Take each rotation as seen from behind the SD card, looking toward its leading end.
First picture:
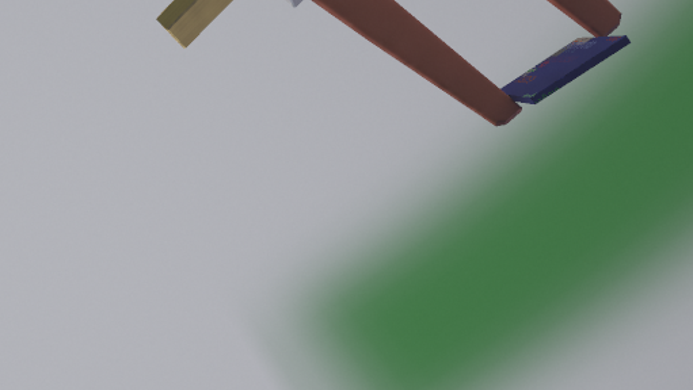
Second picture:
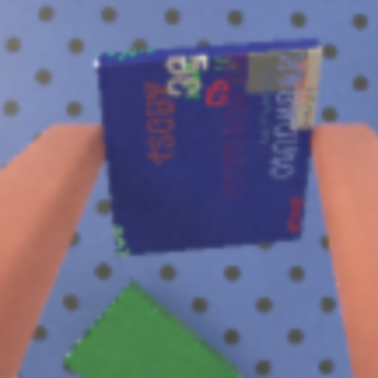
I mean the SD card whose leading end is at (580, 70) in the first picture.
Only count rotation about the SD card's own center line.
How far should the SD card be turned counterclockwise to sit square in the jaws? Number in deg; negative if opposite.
-9
